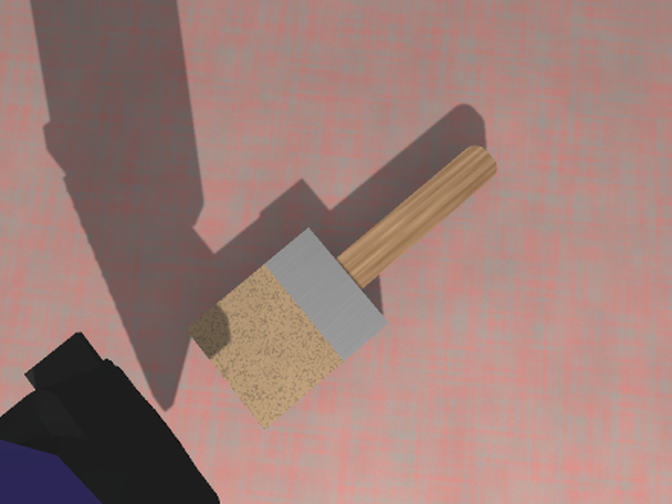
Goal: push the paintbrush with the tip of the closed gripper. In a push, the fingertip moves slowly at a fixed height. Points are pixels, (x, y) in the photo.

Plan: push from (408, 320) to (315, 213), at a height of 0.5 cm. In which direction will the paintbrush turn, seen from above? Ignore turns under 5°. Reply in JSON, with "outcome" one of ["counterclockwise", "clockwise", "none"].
{"outcome": "counterclockwise"}
